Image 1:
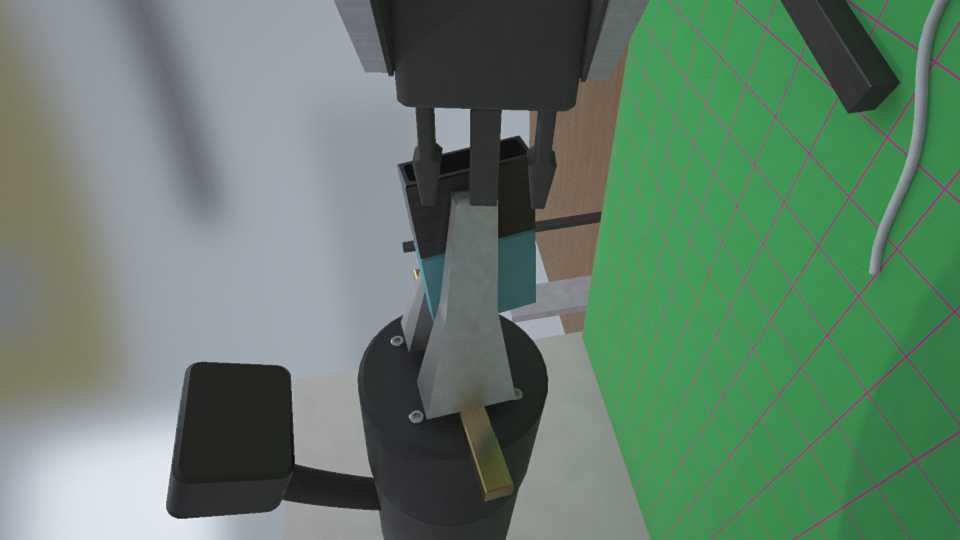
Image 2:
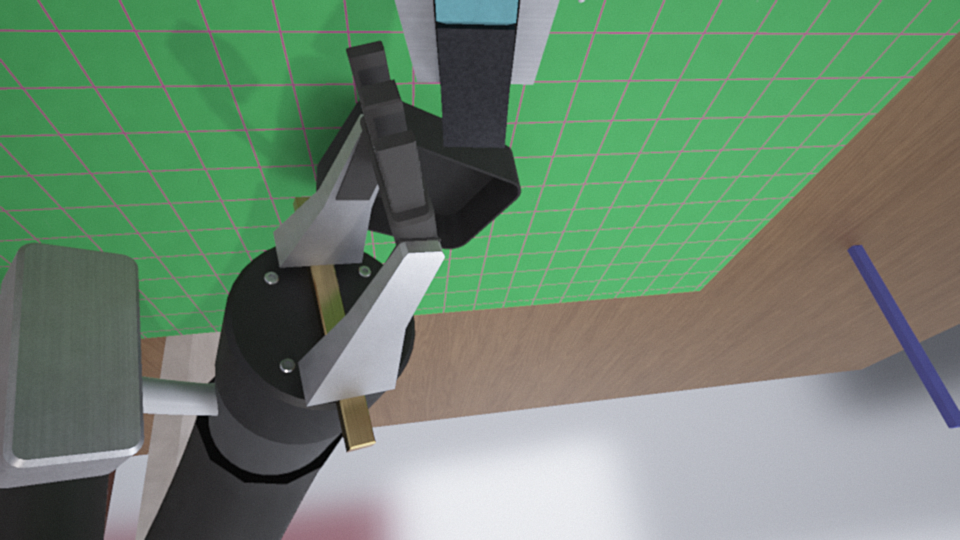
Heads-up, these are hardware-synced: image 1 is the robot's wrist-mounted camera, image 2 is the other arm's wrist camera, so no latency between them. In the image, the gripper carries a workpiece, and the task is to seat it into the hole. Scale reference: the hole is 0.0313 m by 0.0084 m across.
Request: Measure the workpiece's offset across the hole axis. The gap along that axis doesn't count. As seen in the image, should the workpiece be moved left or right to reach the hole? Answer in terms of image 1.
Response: Left
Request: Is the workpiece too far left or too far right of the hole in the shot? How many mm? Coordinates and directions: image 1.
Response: Right, 3 mm
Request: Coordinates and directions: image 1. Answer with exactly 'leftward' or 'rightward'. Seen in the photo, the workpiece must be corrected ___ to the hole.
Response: leftward
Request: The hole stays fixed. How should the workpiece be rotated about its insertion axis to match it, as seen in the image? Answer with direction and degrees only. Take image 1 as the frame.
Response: counterclockwise 19 degrees
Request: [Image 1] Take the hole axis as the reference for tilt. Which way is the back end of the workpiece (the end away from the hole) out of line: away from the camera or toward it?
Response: Away from the camera
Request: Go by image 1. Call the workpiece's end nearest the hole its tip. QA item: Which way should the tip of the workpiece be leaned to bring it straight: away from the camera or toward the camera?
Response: The tip should be leaned 2° away from the camera.
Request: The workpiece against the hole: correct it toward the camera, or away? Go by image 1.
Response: away
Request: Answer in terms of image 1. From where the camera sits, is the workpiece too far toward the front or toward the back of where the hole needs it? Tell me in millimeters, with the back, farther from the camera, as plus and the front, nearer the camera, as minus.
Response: -19 mm
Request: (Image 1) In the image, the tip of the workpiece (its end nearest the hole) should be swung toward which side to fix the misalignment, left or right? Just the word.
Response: right
